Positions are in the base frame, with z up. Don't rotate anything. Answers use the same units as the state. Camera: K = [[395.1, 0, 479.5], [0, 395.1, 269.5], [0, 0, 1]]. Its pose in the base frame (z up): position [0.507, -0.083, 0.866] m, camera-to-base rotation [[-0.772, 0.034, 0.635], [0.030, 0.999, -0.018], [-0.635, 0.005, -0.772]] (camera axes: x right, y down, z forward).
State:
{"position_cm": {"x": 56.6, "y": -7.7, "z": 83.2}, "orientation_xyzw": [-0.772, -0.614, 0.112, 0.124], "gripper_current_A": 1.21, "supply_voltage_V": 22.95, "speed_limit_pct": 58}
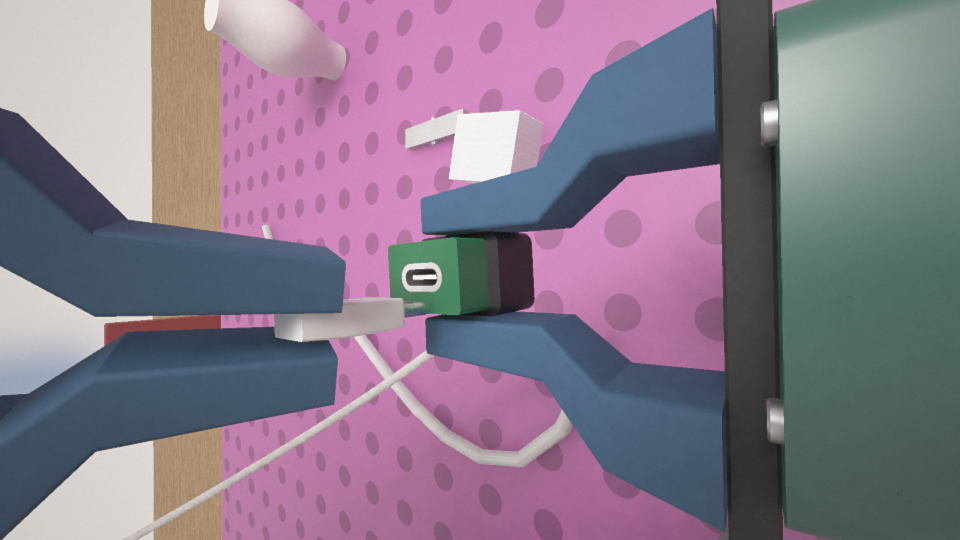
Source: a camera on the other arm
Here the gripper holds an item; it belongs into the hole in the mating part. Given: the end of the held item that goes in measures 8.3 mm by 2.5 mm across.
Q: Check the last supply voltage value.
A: 22.95 V
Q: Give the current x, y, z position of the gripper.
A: {"x": 56.6, "y": -7.7, "z": 83.2}
